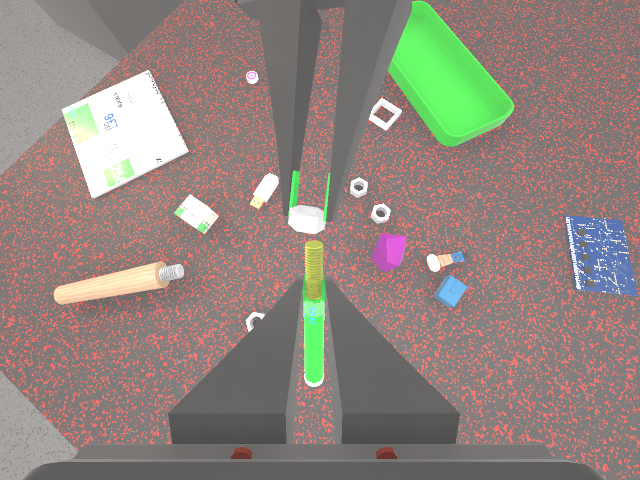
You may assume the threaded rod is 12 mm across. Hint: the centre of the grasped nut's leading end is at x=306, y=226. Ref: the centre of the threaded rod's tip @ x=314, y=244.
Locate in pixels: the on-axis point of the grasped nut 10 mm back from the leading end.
x=308, y=211
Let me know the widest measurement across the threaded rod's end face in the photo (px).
18
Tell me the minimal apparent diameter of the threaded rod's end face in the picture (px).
8
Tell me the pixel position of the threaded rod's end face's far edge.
x=313, y=240
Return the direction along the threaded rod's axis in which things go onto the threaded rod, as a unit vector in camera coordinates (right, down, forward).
[0.00, 0.92, 0.39]
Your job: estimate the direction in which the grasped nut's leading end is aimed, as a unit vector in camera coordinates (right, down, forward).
[-0.17, 0.91, 0.38]
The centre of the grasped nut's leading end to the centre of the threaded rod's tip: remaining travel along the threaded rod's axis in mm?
11.8 mm
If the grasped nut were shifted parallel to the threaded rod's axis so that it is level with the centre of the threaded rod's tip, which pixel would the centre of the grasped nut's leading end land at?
x=306, y=244
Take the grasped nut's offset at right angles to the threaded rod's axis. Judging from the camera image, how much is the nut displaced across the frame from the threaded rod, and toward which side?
4.8 mm toward the left
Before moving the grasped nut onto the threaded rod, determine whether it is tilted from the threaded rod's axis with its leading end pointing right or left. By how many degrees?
10° left
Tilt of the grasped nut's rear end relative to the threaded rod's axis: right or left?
Right
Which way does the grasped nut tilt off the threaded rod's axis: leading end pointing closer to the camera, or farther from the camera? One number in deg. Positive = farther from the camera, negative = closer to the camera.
0
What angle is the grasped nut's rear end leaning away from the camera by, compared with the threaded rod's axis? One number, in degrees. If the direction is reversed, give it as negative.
0
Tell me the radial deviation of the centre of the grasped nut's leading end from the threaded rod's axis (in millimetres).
4.8
